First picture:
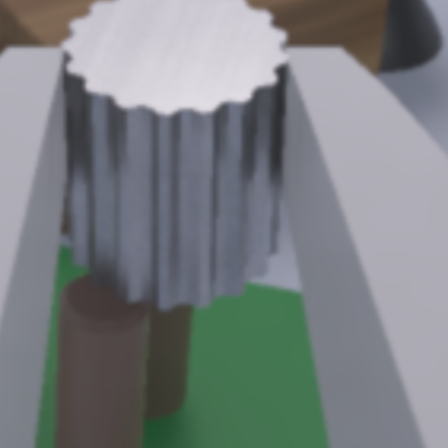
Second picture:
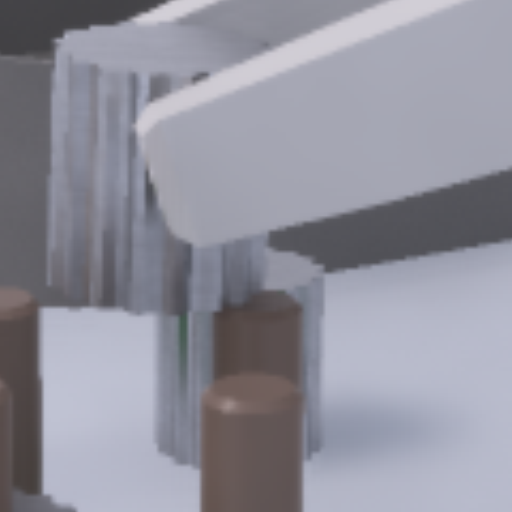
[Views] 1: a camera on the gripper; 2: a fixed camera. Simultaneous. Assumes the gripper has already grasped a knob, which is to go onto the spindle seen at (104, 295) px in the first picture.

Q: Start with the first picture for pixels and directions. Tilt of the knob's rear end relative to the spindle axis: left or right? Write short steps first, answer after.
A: Leading end at (173, 236)
20 mm back along its center line: (175, 74)
If it were straight, that would be at (185, 71)
The difference has a component of 9.9 px left
At about 10.54 px/mm, that's 9.9 / 10.54 = 0.9 mm
Its rear end leans asin(0.9 / 20) = 3° that way, so its leading end points right
Final answer: Left
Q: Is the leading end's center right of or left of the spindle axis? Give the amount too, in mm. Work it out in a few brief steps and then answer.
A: Leading end at (173, 236), spindle at (104, 295)
Gap along the axis ≈ 0.7 mm
Pushed straight on, it lands at (173, 242)
Its miss has a component of 65.6 px right
Scale that way ≈ 10.11 px/mm
Offset = 65.6 / 10.11 = 6.5 mm
Final answer: 6.5 mm right
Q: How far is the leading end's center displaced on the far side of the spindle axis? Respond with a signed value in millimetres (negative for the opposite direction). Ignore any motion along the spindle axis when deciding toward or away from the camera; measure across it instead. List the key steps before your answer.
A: The first picture: leading end at (173, 236), spindle at (104, 295)
The second picture: leading end at (157, 278), spindle at (257, 300)
Let g be the gap along the axis, d the offset away from the first picture's camera, and s the offset to the right in the first picture
s ≈ 6.5 mm
In the first picture it looks 6.1 mm out along the axis: 0.76 g + 0.65 d - 0.02 s = 6.1
In the second picture it looks -9.8 mm across the axis (right is positive): -0.98 d - 0.19 s = -9.8
Solving: g = 0.7 mm, d = 8.7 mm
Final answer: 8.7
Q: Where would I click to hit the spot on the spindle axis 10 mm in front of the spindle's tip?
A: (108, 213)
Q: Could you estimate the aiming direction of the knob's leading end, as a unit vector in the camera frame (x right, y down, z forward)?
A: [0.00, 0.85, 0.53]
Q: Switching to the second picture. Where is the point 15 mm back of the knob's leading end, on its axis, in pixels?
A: (162, 131)
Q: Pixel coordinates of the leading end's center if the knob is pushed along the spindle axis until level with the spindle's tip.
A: (157, 285)
